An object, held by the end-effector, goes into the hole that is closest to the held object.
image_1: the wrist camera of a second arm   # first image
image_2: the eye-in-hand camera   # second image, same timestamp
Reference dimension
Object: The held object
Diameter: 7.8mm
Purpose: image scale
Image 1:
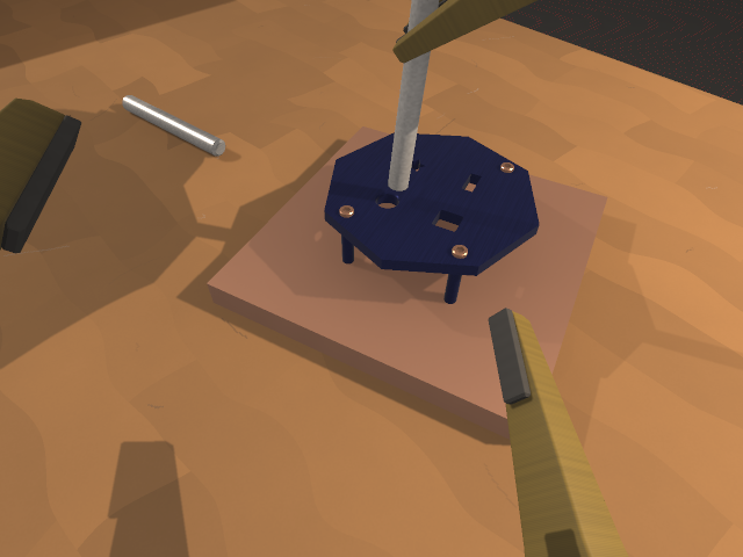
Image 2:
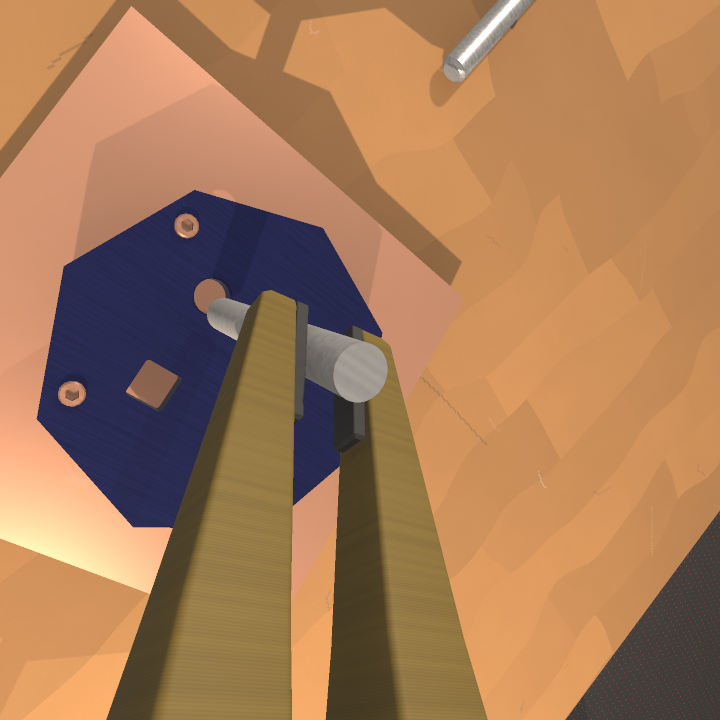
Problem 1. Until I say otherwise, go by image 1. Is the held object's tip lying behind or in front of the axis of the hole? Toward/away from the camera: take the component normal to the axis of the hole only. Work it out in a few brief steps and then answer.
Image 1: tip at (398, 184), hole at (387, 200)
Image 2: tip at (223, 314), hole at (212, 296)
Let g be the gap along the axis, d the offset away from image 1's camera, and s the offset to the right in image 1
s ≈ 3.8 mm
In image 1 it looks 6.0 mm out along the axis: 0.78 g + 0.63 d - 0.01 s = 6.0
In image 2 it looks 2.6 mm out along the axis: 0.23 g + 0.96 d - 0.14 s = 2.6
Solving: g = 6.3 mm, d = 1.7 mm
So: behind
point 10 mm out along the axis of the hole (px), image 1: (388, 179)
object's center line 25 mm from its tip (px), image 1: (406, 126)
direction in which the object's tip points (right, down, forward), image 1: [-0.07, 0.67, 0.74]
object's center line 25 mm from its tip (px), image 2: (255, 328)
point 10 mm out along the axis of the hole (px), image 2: (223, 297)
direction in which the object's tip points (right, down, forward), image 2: [-0.46, -0.18, 0.87]
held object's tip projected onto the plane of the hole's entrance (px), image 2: (217, 313)
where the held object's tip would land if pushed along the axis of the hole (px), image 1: (397, 197)
